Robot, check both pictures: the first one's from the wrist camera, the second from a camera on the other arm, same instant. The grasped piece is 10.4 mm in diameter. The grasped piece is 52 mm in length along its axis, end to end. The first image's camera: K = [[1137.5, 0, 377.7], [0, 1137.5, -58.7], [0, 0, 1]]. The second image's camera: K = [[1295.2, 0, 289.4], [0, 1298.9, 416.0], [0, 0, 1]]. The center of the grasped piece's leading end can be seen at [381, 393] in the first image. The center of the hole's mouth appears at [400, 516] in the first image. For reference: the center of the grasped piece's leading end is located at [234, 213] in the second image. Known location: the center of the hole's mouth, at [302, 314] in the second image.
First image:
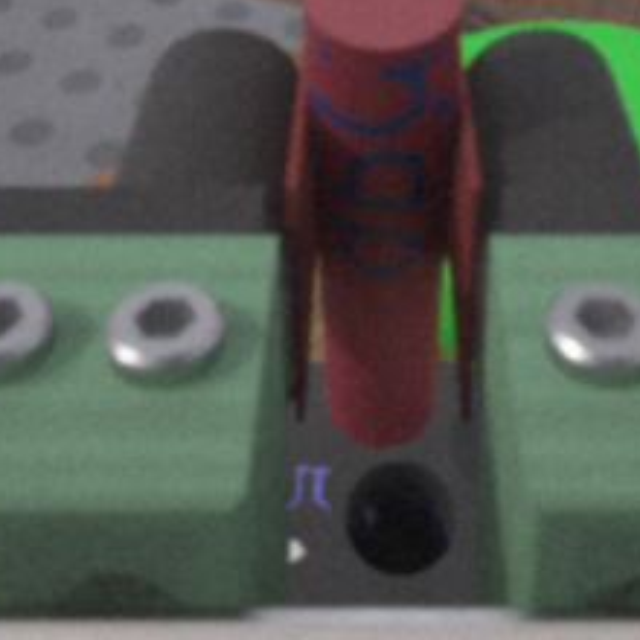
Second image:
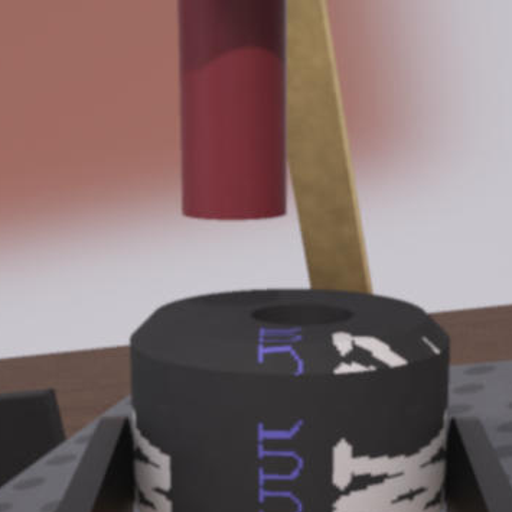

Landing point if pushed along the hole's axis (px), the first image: [381, 445]
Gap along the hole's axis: 11 mm
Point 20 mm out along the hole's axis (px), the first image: [403, 416]
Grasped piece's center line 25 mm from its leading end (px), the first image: [382, 238]
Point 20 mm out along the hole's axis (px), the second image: [302, 115]
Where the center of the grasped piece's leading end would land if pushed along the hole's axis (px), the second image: [235, 318]
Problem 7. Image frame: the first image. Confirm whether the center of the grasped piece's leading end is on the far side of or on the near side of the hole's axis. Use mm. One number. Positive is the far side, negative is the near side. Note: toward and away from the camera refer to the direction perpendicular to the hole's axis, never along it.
7
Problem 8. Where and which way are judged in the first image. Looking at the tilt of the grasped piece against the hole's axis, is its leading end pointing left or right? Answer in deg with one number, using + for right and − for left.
0
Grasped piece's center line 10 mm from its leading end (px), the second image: [233, 110]
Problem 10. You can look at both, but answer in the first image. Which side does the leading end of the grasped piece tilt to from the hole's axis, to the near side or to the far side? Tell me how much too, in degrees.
0°
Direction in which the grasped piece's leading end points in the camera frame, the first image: [0.00, 0.75, 0.66]
